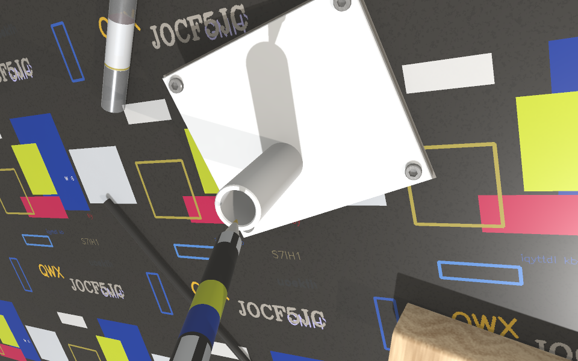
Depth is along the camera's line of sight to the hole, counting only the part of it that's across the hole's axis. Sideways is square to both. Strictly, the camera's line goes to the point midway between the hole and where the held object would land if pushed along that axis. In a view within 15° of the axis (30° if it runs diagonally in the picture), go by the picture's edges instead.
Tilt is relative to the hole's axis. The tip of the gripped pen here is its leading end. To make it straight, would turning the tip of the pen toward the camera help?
Yes
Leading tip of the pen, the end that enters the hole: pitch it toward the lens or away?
Toward the lens
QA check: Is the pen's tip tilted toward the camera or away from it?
The tip is tilted 13.6° away from the camera.
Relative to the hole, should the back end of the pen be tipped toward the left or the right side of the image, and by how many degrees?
Toward the left side, 10.1 degrees
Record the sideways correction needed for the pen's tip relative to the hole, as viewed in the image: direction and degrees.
Right, 10.1°
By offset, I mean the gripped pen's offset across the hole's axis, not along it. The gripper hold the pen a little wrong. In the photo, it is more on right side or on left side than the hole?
Right side
